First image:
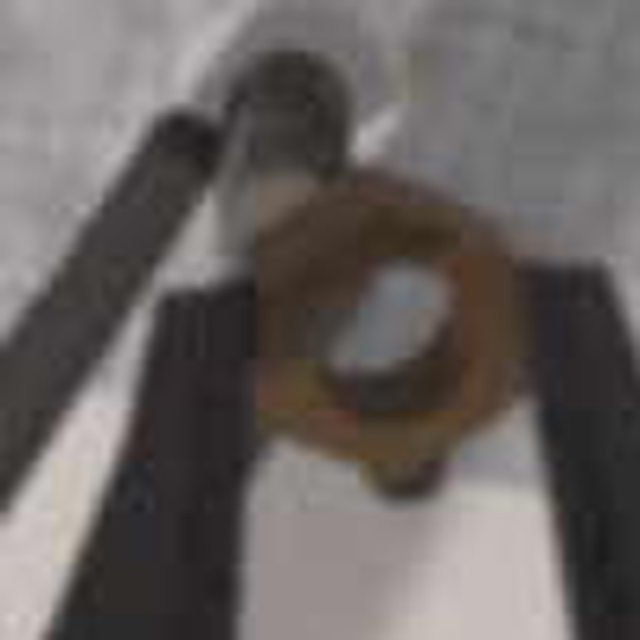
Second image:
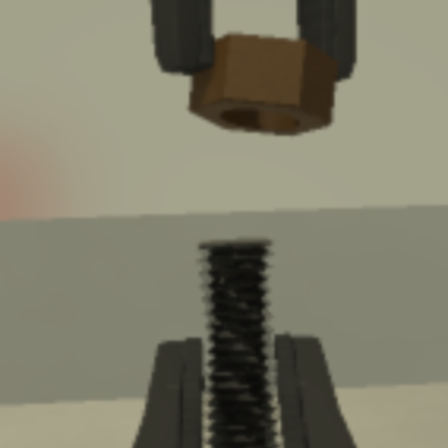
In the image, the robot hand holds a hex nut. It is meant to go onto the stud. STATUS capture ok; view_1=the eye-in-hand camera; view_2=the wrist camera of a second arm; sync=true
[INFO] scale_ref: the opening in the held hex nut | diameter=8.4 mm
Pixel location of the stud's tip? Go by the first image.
(285, 238)

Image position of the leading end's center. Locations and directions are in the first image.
(368, 295)

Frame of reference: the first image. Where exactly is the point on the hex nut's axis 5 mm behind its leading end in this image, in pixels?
(386, 333)

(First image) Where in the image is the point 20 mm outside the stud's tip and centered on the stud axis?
(280, 391)

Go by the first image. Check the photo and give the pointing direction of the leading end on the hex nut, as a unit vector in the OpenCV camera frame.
[-0.21, -0.38, 0.90]

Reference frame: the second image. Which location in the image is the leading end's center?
(259, 119)

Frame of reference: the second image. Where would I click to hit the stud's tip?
(234, 241)

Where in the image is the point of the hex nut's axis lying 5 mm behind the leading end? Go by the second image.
(264, 72)

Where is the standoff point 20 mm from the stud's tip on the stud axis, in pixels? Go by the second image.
(227, 40)

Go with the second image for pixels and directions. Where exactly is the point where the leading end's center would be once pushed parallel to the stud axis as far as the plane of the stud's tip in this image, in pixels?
(264, 242)

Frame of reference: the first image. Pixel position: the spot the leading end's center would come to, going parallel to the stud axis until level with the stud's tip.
(364, 206)

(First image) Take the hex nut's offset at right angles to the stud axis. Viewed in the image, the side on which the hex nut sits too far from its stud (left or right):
Right

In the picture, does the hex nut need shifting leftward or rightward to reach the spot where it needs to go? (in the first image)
It needs shifting leftward.

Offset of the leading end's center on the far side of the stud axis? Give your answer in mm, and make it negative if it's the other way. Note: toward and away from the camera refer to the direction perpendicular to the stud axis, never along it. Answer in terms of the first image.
-2

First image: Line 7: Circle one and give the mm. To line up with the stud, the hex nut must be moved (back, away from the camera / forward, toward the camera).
Back, away from the camera, 2 mm

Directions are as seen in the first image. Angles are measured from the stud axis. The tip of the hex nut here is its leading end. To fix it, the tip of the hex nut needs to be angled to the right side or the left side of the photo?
It needs to be angled to the right side.

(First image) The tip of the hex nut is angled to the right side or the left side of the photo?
It is angled to the left side.

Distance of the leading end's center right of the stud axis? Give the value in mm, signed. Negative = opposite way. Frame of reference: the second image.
3

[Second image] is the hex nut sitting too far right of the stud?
yes
